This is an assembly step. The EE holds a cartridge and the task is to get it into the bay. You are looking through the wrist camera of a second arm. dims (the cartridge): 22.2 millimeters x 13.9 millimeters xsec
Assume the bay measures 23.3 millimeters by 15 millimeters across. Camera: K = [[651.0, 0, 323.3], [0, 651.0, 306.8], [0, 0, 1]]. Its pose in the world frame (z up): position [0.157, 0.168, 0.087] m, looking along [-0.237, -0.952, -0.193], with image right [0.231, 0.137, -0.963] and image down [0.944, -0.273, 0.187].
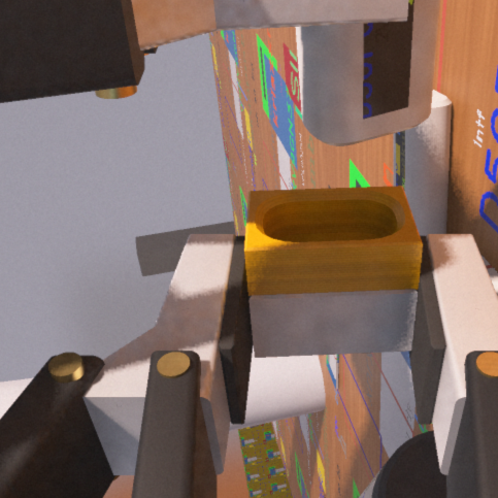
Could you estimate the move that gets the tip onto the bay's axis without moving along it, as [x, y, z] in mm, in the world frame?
[6.9, 5.6, 9.2]

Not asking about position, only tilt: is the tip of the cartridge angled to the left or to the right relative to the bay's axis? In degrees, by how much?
Right, 1.7 degrees

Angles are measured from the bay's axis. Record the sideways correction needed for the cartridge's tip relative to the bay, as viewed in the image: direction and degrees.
Left, 1.7°

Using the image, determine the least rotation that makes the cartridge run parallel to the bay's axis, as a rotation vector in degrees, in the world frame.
[-3, -2, 7]

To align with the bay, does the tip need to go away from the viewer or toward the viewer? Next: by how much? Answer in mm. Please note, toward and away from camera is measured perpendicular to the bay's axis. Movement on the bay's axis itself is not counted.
Toward, 11.2 mm

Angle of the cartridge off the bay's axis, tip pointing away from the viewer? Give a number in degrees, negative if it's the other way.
7.9

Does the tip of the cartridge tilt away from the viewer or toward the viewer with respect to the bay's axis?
Away

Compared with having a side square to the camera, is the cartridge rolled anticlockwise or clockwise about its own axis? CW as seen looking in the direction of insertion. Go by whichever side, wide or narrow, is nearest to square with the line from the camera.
Anticlockwise

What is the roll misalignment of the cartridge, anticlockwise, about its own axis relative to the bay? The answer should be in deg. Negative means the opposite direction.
20.1

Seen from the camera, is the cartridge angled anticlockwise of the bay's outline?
Yes

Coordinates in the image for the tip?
(366, 121)

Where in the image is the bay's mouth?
(329, 214)

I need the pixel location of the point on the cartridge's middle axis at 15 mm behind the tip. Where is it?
(367, 36)

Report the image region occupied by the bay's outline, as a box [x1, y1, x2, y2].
[262, 193, 397, 238]

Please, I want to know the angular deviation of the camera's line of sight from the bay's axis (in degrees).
60.7 degrees

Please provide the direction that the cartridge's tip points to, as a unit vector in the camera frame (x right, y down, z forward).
[0.04, 0.70, 0.71]

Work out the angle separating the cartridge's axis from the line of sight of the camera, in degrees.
60.6 degrees

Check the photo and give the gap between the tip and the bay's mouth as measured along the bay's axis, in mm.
12.2 mm

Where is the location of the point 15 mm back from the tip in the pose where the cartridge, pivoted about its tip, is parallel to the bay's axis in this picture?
(369, 31)

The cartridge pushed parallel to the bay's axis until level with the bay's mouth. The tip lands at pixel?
(364, 185)
